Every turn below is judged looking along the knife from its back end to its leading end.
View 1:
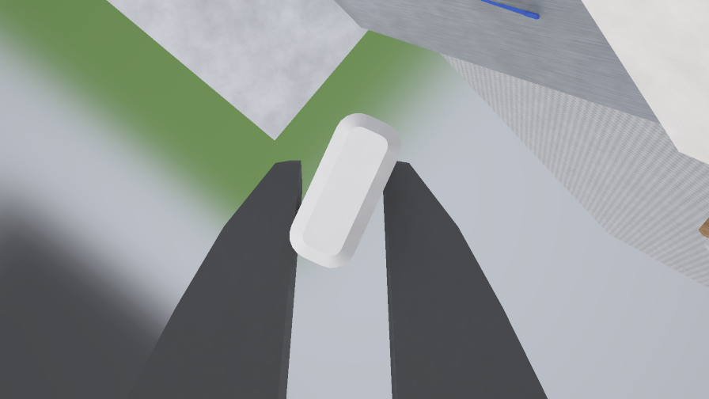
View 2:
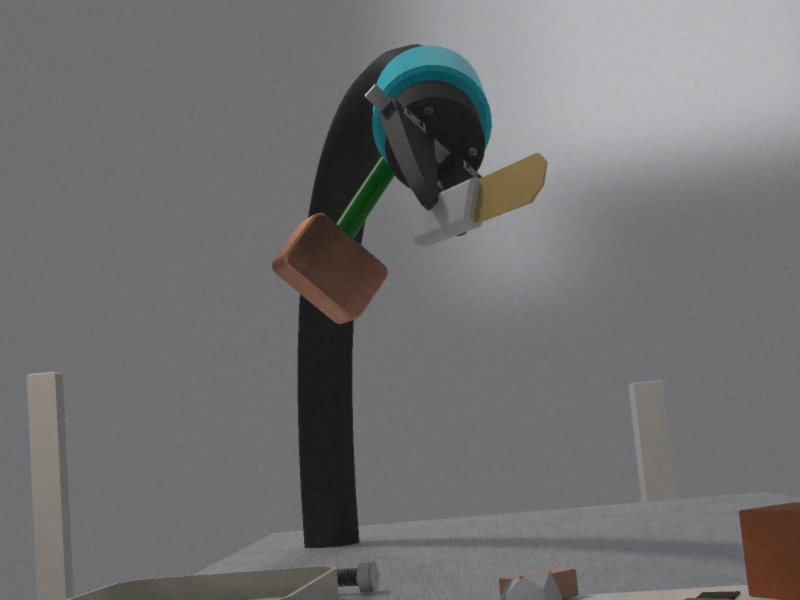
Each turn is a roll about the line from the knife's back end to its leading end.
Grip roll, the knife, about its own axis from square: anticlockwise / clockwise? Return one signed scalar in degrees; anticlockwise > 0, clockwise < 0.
-25
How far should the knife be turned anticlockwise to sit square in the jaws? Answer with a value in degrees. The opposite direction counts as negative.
25
